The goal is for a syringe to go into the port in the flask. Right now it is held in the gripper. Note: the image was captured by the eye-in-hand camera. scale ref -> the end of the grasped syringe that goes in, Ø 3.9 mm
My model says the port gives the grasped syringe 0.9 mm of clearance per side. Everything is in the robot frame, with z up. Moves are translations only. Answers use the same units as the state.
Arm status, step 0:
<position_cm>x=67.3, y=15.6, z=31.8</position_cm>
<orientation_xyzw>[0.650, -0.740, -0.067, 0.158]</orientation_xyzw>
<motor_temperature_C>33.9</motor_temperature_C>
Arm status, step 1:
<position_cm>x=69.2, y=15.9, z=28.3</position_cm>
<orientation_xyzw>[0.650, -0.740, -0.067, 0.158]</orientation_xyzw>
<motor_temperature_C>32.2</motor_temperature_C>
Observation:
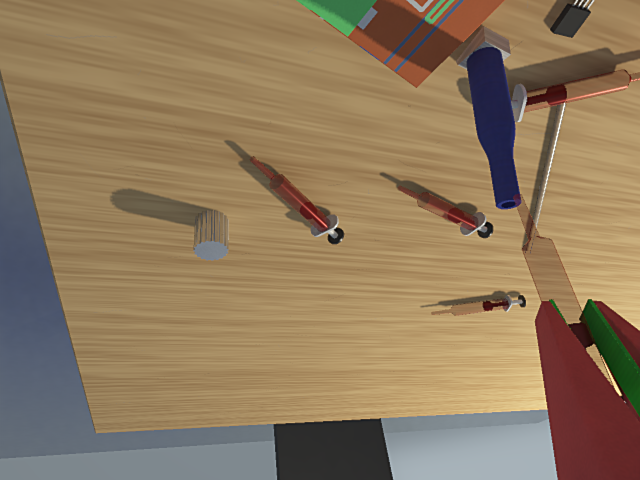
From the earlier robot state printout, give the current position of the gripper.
x=69.2, y=15.9, z=28.3
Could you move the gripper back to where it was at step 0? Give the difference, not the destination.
x=-1.9, y=-0.3, z=3.5
